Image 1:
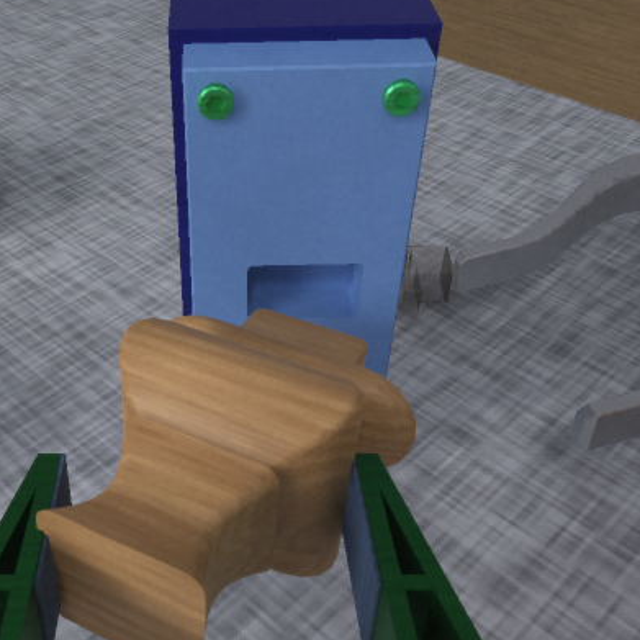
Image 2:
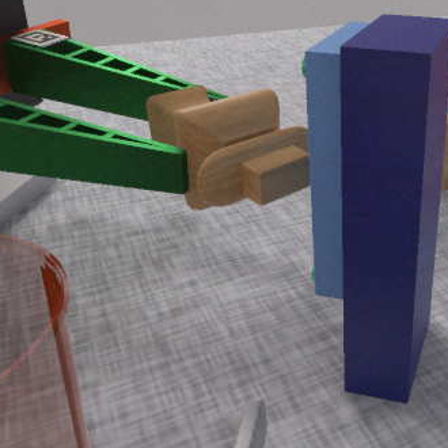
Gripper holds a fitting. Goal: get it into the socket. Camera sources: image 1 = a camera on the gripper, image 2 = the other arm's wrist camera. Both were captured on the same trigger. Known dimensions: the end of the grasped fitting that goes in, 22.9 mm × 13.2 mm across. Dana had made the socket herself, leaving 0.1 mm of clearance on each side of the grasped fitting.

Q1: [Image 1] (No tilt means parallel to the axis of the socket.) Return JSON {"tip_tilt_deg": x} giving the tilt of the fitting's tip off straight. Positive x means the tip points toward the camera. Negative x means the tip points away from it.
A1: {"tip_tilt_deg": -10}
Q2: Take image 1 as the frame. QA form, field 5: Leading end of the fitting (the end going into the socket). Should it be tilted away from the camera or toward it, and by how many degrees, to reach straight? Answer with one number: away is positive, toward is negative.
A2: -10°
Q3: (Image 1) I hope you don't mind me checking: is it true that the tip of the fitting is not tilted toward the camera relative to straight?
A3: Yes
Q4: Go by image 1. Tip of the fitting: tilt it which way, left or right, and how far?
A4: 27° to the left
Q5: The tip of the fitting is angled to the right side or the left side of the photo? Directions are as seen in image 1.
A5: It is angled to the right side.
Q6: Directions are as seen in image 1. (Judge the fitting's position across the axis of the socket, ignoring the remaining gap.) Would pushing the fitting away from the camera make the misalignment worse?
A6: Yes
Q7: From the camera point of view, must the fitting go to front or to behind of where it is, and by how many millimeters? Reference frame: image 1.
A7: To front, 2 mm
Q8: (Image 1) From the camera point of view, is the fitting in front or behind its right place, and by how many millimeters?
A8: Behind, 2 mm
